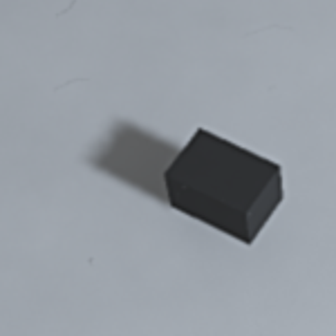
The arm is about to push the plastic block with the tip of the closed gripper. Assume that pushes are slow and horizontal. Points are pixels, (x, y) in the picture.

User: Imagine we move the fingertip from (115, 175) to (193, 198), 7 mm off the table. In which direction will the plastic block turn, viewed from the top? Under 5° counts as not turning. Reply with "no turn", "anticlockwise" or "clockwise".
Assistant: anticlockwise

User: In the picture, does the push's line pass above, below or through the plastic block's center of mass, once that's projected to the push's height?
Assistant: Below it

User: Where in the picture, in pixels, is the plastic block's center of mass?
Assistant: (224, 186)
